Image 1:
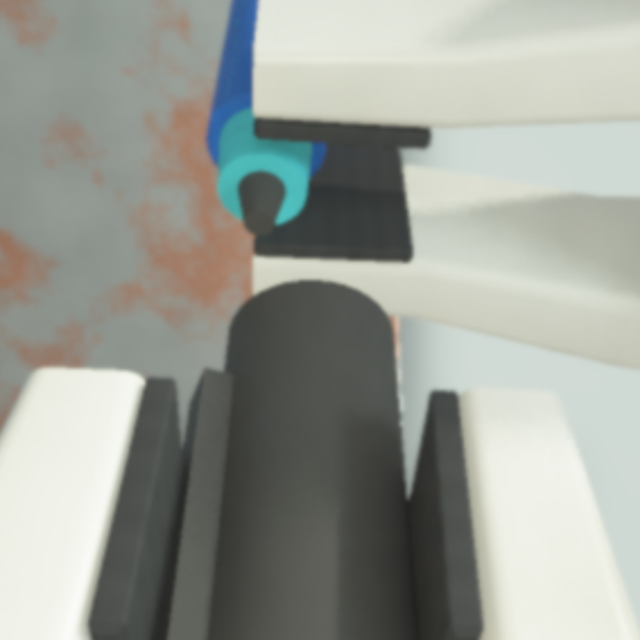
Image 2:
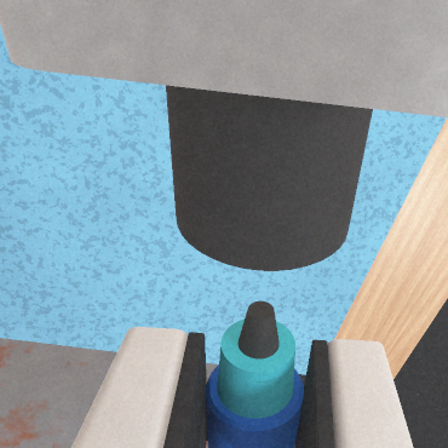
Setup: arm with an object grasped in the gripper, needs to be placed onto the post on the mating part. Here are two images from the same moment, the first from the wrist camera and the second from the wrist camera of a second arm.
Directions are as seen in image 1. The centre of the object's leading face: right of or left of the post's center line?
Right

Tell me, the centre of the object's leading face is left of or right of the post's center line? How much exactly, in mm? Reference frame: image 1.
Right, 6.0 mm

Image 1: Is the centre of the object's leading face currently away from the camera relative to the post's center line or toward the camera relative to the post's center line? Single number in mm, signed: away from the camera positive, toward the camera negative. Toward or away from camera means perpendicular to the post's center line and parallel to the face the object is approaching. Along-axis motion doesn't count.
0.2
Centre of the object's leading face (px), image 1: (312, 339)
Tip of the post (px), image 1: (258, 223)
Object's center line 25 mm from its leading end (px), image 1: (308, 574)
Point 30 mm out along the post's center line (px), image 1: (237, 441)
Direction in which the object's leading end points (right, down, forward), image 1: [-0.09, -0.67, 0.73]
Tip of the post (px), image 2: (261, 309)
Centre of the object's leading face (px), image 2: (264, 219)
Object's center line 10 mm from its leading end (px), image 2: (270, 112)
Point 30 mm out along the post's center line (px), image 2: (279, 53)
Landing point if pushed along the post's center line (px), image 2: (255, 345)
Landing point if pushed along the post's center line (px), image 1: (314, 229)
